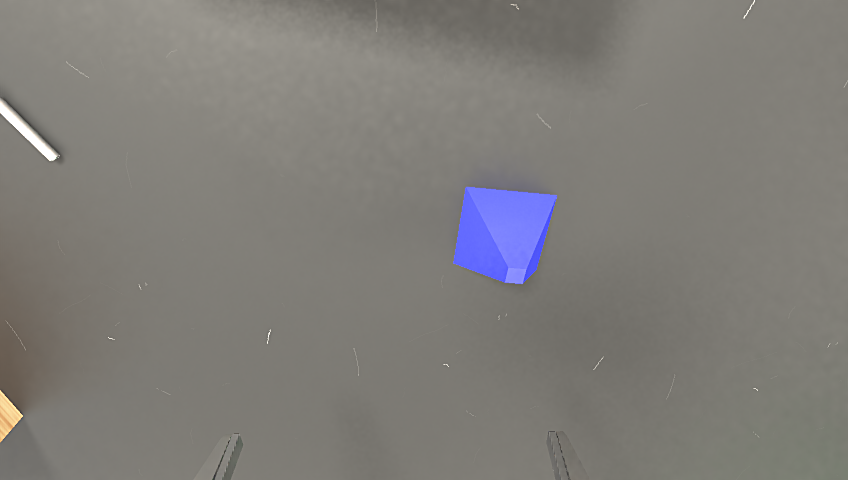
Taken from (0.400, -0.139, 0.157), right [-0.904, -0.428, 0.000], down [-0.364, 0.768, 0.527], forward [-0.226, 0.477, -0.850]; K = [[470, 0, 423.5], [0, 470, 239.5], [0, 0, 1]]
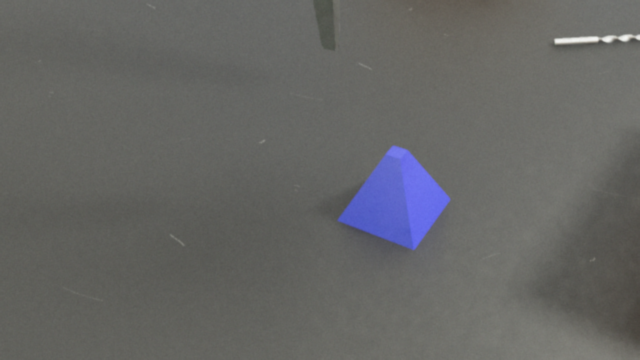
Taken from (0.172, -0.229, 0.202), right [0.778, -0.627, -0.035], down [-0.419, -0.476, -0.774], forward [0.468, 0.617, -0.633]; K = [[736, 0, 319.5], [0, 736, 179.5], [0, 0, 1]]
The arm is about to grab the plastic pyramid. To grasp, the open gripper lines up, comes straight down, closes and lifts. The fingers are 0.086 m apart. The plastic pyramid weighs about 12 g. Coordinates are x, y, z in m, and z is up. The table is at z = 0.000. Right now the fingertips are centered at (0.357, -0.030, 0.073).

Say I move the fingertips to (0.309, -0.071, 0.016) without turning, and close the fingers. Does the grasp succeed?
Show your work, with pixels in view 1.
Open fingertips: (451, 271) and (686, 269)
Their height above the table: 0.016 m
Way in: clear.
The fingers overlap it by 0.009 m from their tips.
Width at the pads: 0.018 m
Once gripped, the pads press on it about 25° from head-on.
Weight: about 12 g
Center of mass: (506, 242), 0.007 m horizontally from the middle of where it's gripped
The pads can hold that.
Answer: Yes.
